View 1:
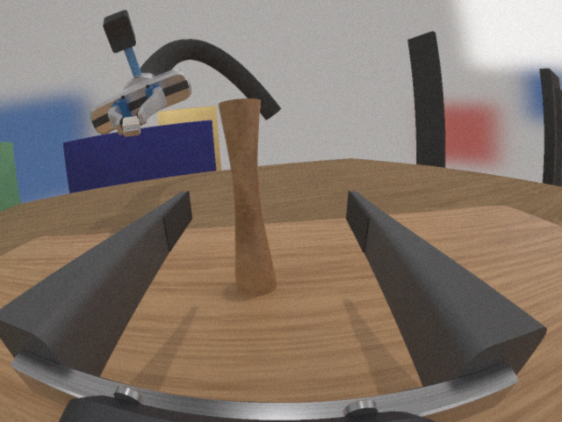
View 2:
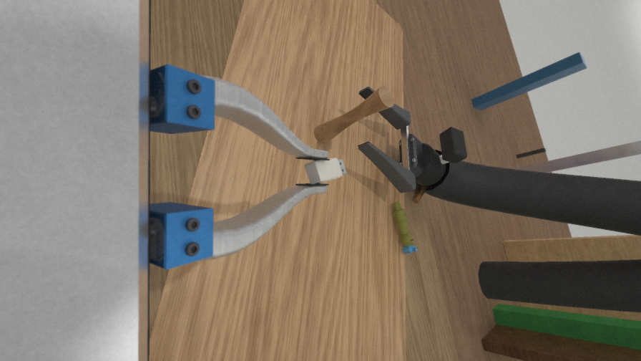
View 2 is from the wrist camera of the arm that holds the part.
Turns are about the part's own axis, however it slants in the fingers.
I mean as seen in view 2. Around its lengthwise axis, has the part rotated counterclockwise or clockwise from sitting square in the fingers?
counterclockwise
